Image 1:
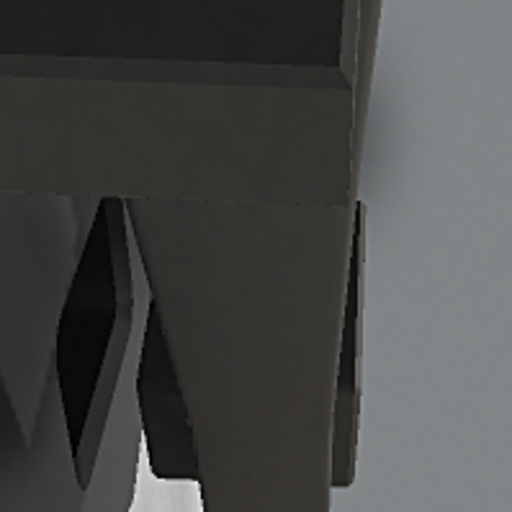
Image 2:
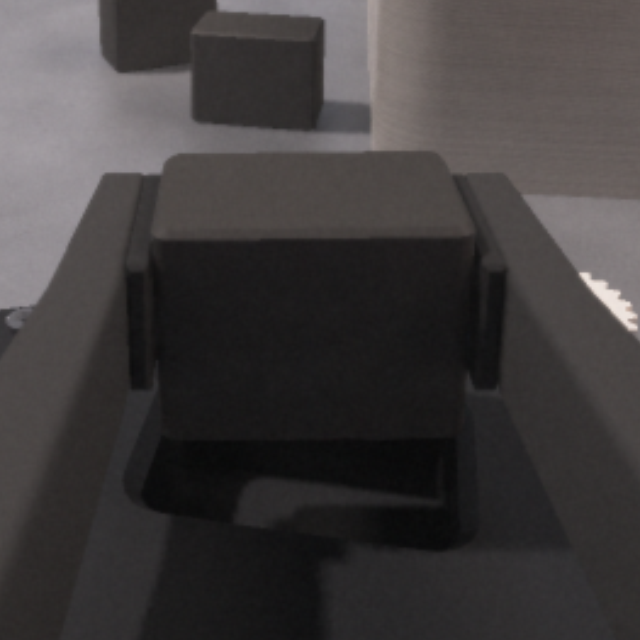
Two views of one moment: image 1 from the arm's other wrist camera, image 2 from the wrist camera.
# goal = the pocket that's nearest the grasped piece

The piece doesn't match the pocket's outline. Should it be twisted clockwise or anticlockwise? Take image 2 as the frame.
clockwise
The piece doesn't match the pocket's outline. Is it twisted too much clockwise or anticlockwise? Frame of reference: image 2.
anticlockwise
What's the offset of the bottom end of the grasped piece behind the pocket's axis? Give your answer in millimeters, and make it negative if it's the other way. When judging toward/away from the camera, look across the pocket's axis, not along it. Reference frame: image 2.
0.9
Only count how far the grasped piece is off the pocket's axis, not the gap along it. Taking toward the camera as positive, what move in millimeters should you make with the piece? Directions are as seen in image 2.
0.9 mm
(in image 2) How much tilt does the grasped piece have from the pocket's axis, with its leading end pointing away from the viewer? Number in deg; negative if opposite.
0
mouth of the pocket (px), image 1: (100, 325)
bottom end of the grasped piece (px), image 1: (160, 333)
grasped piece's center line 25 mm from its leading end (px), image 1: (359, 342)
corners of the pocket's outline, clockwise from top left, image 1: (115, 174), (132, 310), (83, 486), (58, 345)
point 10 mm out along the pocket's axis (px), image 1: (179, 329)
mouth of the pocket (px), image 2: (305, 444)
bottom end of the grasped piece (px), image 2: (307, 384)
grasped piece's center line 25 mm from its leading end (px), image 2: (308, 187)
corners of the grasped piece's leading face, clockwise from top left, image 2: (177, 339), (428, 336), (458, 438), (165, 441)
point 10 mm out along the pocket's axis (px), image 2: (306, 371)
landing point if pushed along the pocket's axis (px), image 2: (306, 438)
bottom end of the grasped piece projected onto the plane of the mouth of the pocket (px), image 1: (101, 330)
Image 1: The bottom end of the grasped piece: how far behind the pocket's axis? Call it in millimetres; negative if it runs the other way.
0.6
